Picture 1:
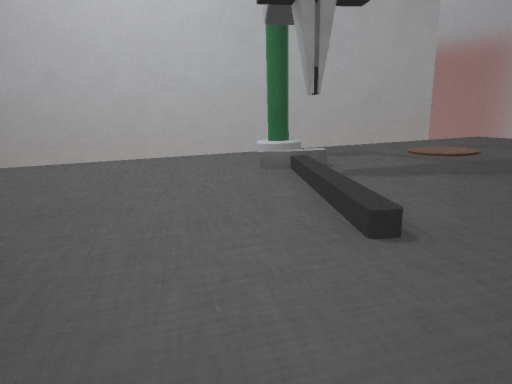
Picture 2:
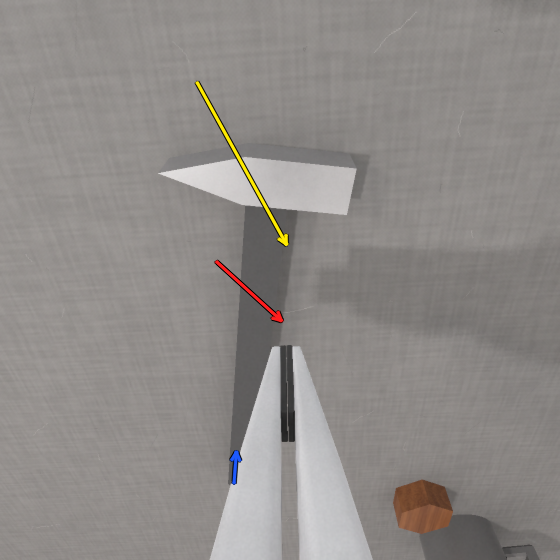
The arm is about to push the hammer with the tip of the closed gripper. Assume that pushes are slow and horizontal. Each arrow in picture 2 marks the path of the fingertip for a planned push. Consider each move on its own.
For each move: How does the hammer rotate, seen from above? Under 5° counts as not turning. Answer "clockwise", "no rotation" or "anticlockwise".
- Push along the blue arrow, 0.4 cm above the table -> no rotation
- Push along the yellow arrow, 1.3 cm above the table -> no rotation
